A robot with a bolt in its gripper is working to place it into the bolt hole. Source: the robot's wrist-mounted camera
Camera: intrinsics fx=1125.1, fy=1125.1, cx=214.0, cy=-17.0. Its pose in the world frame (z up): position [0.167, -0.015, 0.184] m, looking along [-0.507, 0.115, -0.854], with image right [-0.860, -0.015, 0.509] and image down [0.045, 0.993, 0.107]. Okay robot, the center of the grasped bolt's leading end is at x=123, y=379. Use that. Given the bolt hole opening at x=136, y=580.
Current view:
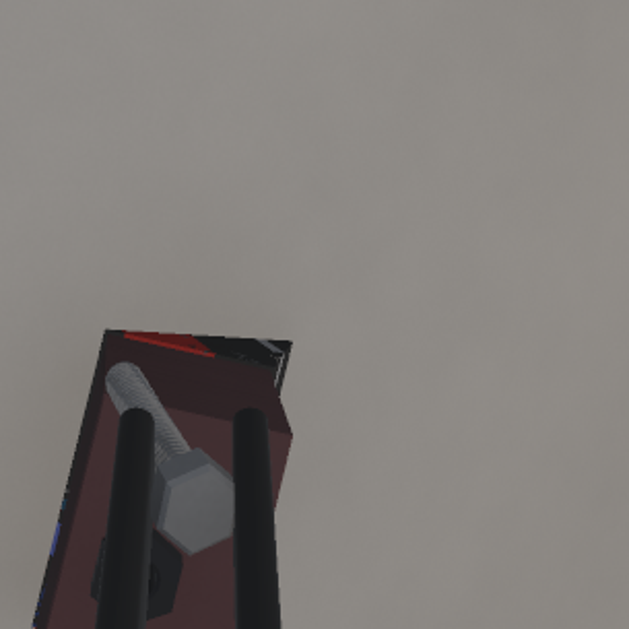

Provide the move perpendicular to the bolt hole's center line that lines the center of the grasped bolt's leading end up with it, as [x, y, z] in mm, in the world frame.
[0.4, 41.2, 5.4]
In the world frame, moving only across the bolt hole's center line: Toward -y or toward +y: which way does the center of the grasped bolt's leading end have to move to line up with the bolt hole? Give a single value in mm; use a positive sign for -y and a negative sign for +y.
-41.2
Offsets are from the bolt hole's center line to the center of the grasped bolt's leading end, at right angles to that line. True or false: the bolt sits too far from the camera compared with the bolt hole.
False
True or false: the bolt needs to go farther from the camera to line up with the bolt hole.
True
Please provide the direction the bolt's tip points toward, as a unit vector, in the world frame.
[-0.25, 0.12, -0.96]
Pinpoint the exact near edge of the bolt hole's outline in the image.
x=136, y=560
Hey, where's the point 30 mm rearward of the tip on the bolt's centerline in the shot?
x=178, y=474
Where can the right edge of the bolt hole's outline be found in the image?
x=156, y=579
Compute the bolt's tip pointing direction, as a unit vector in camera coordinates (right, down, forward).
[-0.27, 0.01, 0.96]
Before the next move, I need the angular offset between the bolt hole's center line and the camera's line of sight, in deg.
28 degrees
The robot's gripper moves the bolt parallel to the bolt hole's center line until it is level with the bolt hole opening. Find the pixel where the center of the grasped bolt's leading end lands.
x=125, y=314
